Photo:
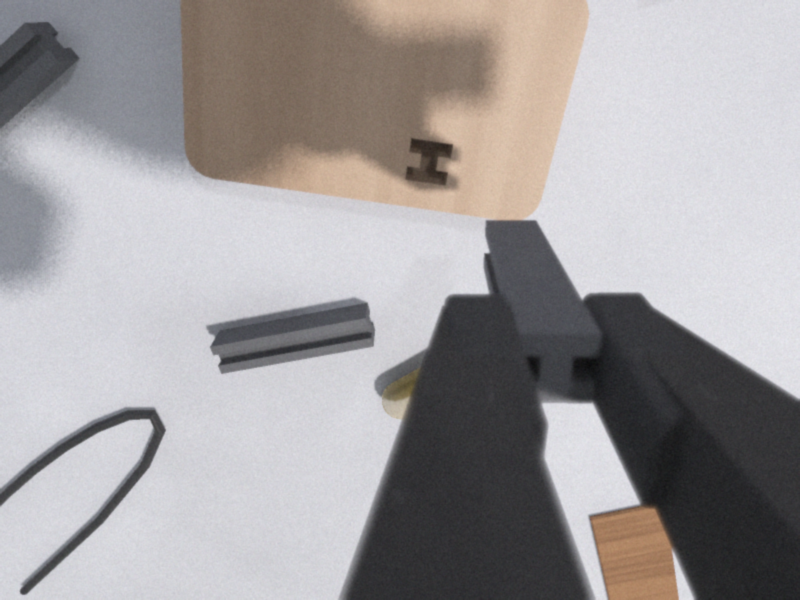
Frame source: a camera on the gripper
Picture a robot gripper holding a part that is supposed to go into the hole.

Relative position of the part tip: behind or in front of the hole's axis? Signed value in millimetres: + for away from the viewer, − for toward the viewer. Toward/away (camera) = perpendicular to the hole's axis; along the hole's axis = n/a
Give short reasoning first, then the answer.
Leading end at (509, 244), hole at (428, 162)
Gap along the axis ≈ 32.7 mm
Pushed straight in, it lands at (488, 196)
Its miss has a component of 51.2 px away from the viewer
Scale that way ≈ 3.93 px/mm
Offset = 51.2 / 3.93 = 13.0 mm
=> +13.0
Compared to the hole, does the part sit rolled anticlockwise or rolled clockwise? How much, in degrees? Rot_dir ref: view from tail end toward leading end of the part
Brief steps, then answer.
Across its leading end, its midline runs from (484, 243) to (534, 244)
Matched to the hole, that would run from (484, 240) to (533, 247)
So it's rolled about 9° anticlockwise
=> Anticlockwise, 9°
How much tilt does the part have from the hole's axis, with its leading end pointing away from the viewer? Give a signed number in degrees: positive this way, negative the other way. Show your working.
Leading end at (509, 244)
30 mm back along its center line: (533, 307)
If it were straight, that would be at (540, 316)
The difference has a component of 9.8 px toward the viewer
At about 5.66 px/mm, that's 9.8 / 5.66 = 1.7 mm
Its tail end leans asin(1.7 / 30) = 3° that way, so its leading end points away from the viewer
=> +3
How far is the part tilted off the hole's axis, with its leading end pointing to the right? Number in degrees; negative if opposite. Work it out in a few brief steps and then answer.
Leading end at (509, 244)
30 mm back along its center line: (533, 307)
If it were straight, that would be at (540, 316)
The difference has a component of 5.2 px to the left
At about 6.71 px/mm, that's 5.2 / 6.71 = 0.8 mm
Its tail end leans asin(0.8 / 30) = 2° that way, so its leading end points to the right
=> +2
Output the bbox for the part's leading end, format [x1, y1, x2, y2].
[483, 220, 535, 267]
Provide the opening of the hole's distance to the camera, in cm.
14.3 cm
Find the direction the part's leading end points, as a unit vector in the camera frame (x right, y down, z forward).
[0.05, -0.41, 0.91]
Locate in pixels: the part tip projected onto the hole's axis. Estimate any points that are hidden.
(434, 202)
